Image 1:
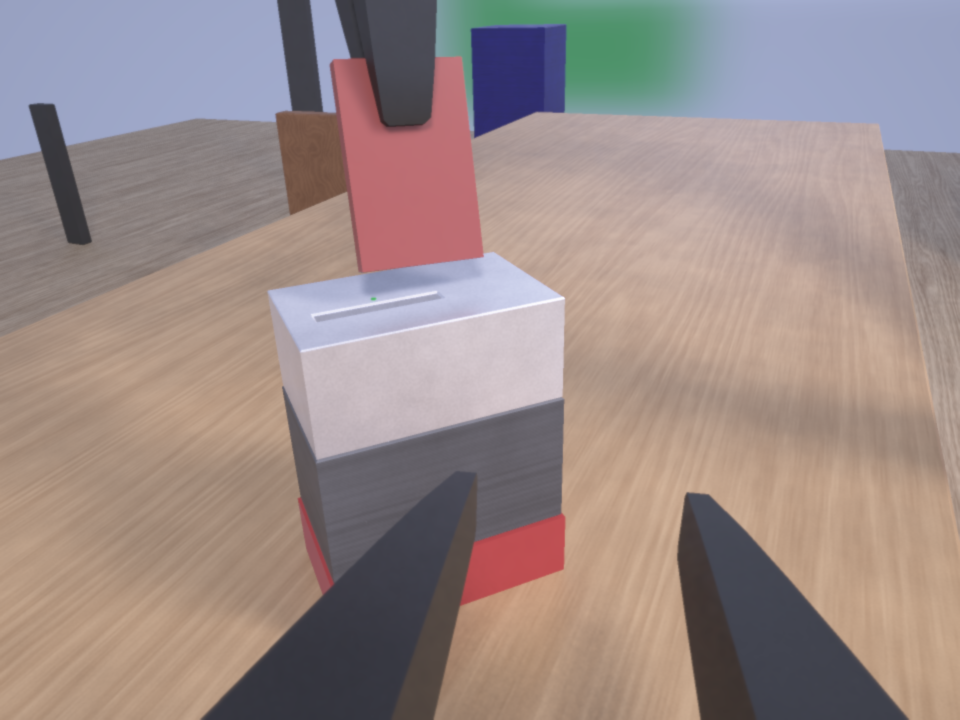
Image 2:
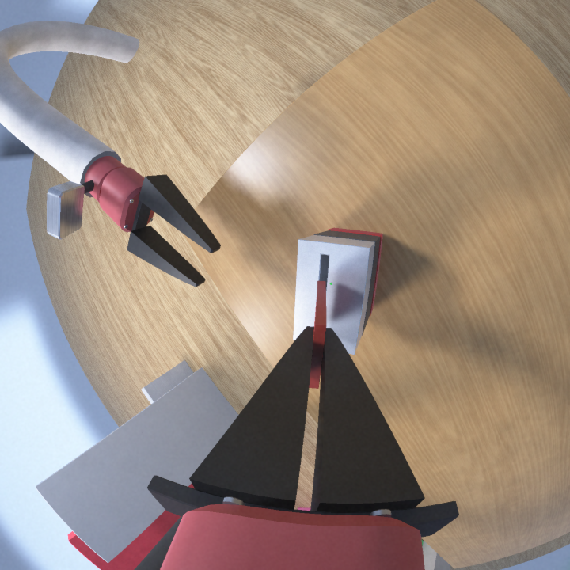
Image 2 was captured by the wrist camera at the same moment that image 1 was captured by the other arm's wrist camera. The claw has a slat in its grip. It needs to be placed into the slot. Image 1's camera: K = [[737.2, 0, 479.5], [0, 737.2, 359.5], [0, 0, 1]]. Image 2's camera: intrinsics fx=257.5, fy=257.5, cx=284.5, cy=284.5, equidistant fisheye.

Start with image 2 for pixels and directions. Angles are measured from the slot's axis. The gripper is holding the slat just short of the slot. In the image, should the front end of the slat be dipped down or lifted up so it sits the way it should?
down
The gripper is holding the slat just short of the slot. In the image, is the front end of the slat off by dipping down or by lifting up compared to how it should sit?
up
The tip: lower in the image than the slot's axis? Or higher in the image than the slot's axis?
Lower
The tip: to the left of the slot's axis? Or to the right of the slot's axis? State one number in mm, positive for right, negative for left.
1
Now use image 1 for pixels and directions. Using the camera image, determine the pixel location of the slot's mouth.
x=379, y=305
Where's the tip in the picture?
x=422, y=264
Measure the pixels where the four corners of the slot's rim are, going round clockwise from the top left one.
x=312, y=314, x=436, y=291, x=443, y=297, x=317, y=321
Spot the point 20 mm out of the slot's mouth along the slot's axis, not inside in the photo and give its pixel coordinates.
x=373, y=249
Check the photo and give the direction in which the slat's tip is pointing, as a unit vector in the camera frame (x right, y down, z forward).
[0.11, 0.98, 0.17]
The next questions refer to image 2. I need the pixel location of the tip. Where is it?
x=319, y=307
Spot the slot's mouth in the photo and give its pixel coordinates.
x=323, y=282
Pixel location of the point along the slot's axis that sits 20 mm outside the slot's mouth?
x=314, y=289
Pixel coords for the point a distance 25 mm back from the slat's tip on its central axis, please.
x=318, y=322
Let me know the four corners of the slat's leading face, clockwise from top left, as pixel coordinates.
x=317, y=280, x=325, y=281, x=320, y=332, x=313, y=331
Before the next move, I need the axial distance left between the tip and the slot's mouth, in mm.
11
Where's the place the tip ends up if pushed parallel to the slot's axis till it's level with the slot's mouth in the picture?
x=323, y=302
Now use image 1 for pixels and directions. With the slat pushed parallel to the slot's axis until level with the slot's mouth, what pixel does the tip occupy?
x=424, y=295
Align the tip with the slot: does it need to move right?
No
